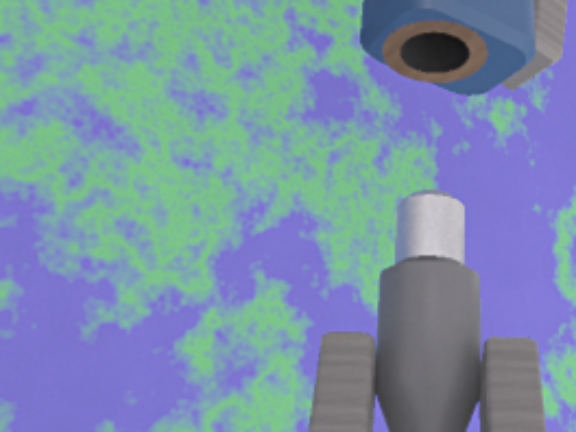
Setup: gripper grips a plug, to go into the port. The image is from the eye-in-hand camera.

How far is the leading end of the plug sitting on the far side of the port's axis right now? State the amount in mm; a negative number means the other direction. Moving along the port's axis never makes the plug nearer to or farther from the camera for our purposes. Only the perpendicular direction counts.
12.3
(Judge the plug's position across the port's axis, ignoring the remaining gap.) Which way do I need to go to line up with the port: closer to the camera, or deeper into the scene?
Closer to the camera.
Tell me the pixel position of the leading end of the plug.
(430, 199)
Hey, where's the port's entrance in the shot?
(434, 53)
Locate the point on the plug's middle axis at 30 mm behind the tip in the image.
(427, 379)
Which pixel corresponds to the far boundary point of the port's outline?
(434, 73)
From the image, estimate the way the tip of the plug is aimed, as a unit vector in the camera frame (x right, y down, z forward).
[0.03, -0.88, 0.48]
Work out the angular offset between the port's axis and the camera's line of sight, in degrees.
54°
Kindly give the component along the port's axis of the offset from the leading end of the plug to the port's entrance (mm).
21.7 mm
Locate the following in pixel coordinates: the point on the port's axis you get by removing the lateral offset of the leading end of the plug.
(432, 166)
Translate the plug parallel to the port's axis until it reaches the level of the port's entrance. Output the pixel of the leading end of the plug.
(433, 93)
